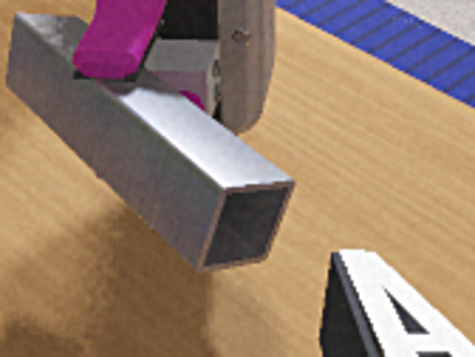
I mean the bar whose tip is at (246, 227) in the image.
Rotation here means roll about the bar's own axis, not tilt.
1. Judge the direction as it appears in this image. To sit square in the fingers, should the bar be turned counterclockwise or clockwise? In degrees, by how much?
Counterclockwise, 22.8°
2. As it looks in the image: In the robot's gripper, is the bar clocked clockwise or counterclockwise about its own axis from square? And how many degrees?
Clockwise, 22.8°
